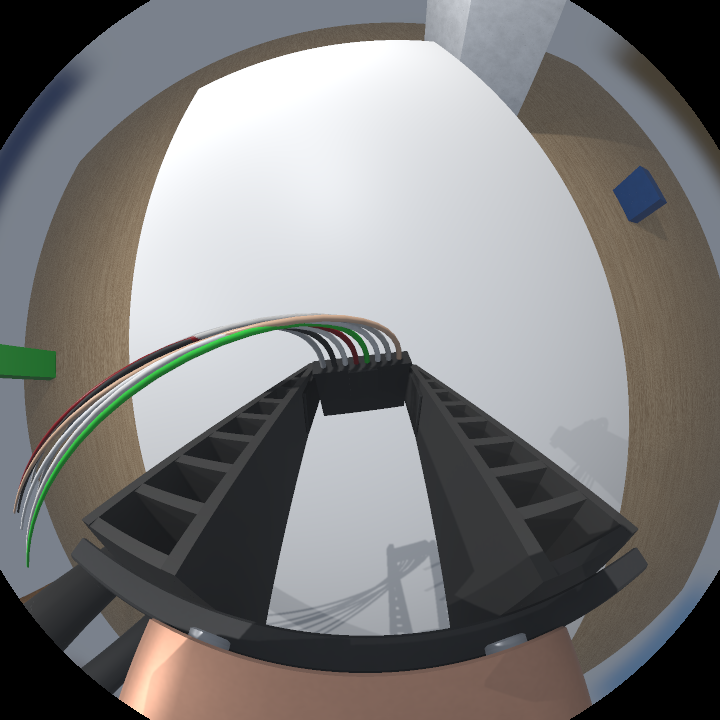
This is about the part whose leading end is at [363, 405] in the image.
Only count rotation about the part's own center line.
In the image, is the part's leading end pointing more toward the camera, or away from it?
Away
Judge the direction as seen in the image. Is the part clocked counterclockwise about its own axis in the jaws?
Yes
